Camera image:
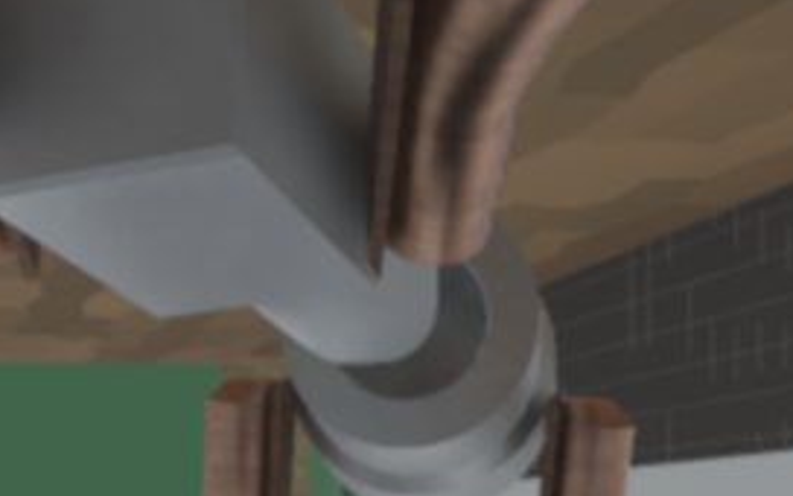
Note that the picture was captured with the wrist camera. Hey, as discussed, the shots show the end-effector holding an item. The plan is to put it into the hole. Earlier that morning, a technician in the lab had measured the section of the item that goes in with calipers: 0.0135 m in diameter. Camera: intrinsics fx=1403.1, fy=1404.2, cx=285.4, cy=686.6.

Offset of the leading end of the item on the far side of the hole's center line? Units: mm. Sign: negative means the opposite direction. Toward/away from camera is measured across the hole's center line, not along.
0.5
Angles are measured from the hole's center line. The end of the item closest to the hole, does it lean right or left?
It leans right.
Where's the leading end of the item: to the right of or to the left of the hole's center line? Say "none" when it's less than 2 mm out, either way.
none
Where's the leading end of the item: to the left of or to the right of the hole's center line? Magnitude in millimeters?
Left, 1.5 mm
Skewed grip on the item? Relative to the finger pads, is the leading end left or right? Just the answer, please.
Right
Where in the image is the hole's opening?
(407, 319)
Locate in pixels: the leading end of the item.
(386, 310)
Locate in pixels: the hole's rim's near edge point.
(430, 392)
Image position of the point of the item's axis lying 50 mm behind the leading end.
(122, 50)
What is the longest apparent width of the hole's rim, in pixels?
158 px
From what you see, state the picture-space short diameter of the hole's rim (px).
149 px
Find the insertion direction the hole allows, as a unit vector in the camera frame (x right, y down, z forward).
[0.18, 0.07, 0.98]
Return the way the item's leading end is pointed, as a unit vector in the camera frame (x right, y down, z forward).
[0.36, 0.03, 0.93]
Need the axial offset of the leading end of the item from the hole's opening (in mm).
2.5 mm
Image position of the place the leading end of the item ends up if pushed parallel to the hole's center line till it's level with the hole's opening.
(389, 319)
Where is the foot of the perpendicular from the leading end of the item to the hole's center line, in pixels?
(405, 310)
